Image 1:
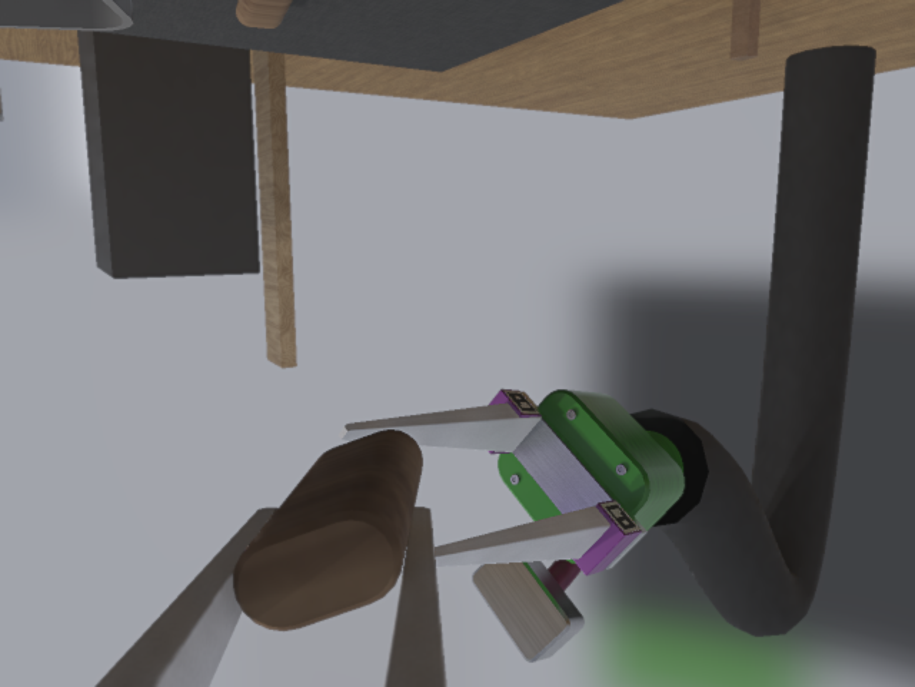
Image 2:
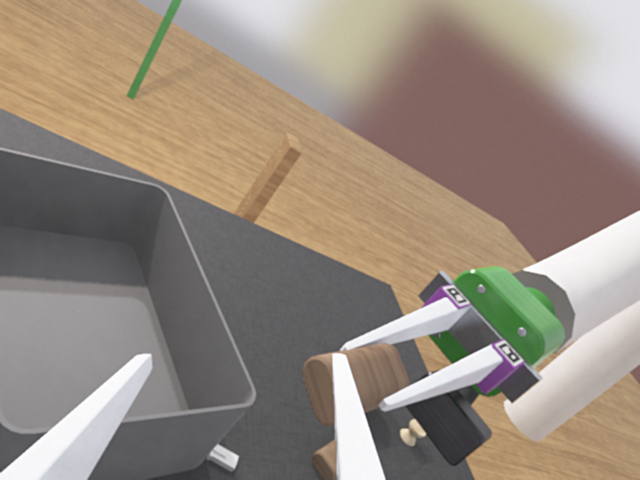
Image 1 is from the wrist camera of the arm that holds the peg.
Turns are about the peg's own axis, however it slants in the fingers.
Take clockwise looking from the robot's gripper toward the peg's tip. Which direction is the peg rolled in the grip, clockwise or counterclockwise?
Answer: Counterclockwise
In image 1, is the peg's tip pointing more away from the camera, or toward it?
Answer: Away
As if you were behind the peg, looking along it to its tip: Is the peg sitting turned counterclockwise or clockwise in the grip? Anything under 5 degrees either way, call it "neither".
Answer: Counterclockwise
